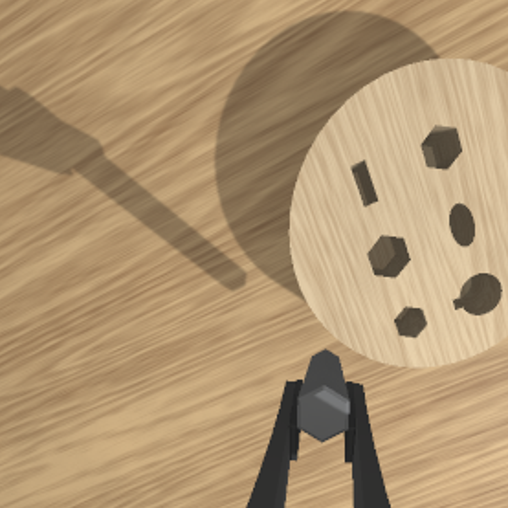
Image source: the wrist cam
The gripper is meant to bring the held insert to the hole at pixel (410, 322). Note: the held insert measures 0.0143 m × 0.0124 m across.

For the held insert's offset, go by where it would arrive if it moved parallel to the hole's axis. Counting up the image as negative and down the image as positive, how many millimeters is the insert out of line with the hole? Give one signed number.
+17.2 mm
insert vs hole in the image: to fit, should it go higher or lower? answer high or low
high
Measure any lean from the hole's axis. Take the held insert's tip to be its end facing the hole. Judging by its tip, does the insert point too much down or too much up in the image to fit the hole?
down
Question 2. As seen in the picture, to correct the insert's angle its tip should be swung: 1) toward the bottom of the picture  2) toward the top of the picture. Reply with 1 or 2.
2
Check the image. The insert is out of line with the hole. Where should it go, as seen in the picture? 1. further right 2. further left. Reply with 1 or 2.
1
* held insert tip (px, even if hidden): x=325, y=364
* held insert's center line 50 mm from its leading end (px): x=324, y=382
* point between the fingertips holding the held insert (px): x=323, y=396
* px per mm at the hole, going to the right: 2.2
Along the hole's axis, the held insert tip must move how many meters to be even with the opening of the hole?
Unclear at this size: about 0.0030 to 0.0250 m. A closer look would settle it.
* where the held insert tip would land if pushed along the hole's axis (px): x=325, y=357
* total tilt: 10°
